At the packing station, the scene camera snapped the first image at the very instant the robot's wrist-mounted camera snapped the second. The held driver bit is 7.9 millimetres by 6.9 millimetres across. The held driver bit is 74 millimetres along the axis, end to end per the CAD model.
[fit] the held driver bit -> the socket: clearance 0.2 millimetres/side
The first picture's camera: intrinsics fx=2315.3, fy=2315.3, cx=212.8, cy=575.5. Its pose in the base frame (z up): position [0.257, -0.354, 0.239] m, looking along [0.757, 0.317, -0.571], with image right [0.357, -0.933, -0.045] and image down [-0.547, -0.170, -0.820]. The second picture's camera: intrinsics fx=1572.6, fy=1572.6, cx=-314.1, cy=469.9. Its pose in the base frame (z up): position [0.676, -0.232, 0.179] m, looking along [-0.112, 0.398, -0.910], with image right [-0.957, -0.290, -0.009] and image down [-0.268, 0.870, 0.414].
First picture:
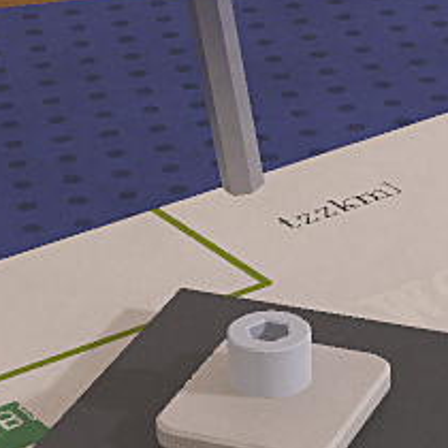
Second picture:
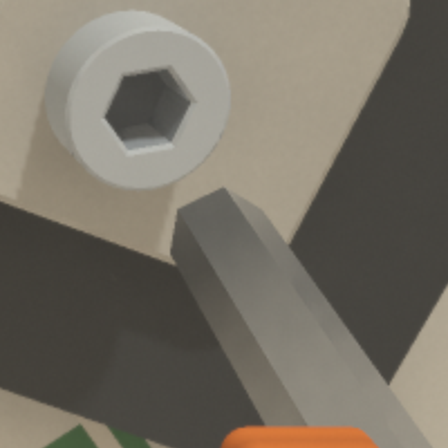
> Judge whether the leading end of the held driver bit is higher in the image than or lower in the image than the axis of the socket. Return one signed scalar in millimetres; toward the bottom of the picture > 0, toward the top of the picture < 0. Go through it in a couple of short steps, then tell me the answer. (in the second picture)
Leading end at (214, 229), socket at (148, 111)
Gap along the axis ≈ 29.2 mm
Pushed straight in, it lands at (127, 149)
Its miss has a component of 38.5 px toward the bottom of the picture
Scale that way ≈ 10.15 px/mm
Offset = 38.5 / 10.15 = 3.8 mm
Final answer: 3.8

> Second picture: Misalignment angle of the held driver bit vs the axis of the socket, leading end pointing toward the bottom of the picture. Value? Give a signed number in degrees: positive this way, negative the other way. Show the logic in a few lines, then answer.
Leading end at (214, 229)
30 mm back along its center line: (329, 411)
If it were straight, that would be at (349, 354)
The difference has a component of 58.7 px toward the bottom of the picture
At about 14.36 px/mm, that's 58.7 / 14.36 = 4.1 mm
Its tail end leans asin(4.1 / 30) = 8° that way, so its leading end points toward the top of the picture
Final answer: -8

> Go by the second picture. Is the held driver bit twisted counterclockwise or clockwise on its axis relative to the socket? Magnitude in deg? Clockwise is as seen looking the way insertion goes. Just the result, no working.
20° counterclockwise

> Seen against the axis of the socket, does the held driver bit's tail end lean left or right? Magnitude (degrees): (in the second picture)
1° left

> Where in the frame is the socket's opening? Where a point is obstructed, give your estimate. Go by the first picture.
(268, 329)

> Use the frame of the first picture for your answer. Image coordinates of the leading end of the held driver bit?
(244, 188)

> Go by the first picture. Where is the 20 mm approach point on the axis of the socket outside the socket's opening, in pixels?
(265, 236)

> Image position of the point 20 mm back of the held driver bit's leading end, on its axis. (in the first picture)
(225, 87)

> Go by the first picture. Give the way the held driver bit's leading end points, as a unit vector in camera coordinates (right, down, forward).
[0.18, 0.82, 0.54]

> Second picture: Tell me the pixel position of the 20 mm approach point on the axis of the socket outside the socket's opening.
(208, 158)

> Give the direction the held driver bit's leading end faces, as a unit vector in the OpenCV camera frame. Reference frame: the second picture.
[0.03, -0.53, 0.85]

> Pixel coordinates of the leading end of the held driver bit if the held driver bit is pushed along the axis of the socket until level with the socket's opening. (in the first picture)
(249, 325)

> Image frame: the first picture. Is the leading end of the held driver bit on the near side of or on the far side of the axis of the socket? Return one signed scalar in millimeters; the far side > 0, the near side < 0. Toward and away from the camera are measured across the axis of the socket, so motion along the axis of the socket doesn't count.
1.9

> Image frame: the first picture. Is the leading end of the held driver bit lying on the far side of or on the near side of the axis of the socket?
far side

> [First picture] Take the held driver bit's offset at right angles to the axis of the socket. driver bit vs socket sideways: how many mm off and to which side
3.7 mm, left

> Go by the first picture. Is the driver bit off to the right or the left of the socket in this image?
The left
